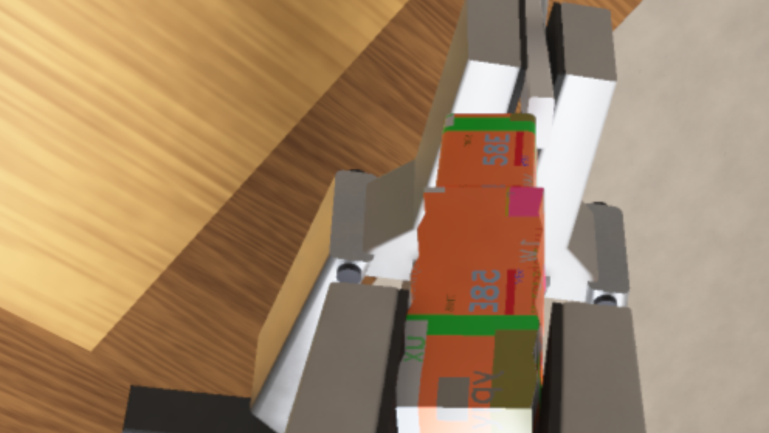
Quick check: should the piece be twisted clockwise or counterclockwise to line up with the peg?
clockwise

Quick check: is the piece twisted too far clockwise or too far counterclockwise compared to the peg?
counterclockwise

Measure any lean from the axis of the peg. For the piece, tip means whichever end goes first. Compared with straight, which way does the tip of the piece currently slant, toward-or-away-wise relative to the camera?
Toward the camera

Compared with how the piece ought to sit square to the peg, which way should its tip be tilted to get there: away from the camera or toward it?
Away from the camera

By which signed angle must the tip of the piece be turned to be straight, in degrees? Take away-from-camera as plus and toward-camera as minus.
+2.2°

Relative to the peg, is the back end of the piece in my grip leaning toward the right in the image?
No

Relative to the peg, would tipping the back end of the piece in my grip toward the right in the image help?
Yes

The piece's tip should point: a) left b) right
a

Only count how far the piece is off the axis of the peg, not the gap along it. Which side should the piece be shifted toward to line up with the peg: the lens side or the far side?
the lens side

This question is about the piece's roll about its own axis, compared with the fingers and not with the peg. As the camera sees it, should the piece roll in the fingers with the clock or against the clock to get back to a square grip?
with the clock

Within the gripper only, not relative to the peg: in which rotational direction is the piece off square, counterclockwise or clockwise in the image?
Counterclockwise

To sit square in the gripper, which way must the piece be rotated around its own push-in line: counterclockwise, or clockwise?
It must be rotated clockwise, by 5.7 degrees.

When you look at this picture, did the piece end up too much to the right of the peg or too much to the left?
left

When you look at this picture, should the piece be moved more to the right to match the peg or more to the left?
right
